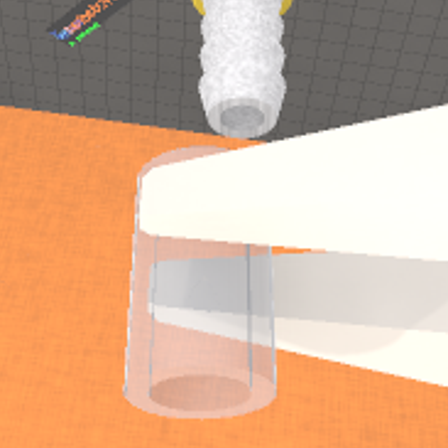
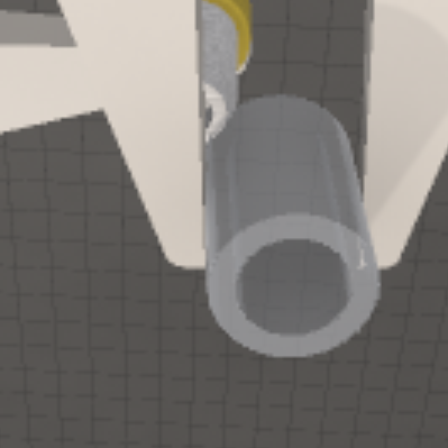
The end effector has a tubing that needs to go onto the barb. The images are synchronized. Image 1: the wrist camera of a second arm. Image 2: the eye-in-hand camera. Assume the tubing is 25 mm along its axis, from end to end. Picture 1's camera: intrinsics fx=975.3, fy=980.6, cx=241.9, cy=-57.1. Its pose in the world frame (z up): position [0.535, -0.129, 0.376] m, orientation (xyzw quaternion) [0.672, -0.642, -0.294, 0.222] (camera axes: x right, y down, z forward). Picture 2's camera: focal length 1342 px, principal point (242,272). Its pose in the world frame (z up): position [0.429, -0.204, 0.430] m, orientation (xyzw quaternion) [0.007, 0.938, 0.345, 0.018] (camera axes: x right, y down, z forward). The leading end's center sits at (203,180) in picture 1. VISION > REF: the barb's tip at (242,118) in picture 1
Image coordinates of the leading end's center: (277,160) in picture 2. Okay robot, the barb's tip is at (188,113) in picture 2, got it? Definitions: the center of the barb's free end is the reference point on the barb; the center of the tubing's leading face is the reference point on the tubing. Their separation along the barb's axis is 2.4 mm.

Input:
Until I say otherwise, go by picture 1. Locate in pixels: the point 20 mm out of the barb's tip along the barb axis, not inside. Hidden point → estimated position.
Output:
(242,276)
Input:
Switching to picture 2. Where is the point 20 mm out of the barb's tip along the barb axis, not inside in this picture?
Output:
(181,207)
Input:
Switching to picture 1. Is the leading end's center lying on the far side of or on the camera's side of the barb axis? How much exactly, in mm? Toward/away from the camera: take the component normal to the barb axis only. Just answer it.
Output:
far side, 10 mm
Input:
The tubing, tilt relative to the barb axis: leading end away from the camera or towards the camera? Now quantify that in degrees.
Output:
towards, 2.3 degrees
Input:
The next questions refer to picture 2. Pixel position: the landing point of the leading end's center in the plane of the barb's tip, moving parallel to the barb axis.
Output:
(277,150)
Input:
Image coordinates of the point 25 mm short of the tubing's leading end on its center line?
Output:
(293,285)
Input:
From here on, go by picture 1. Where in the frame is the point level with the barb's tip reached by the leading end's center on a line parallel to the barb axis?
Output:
(203,163)
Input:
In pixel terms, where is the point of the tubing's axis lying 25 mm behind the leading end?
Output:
(200,389)
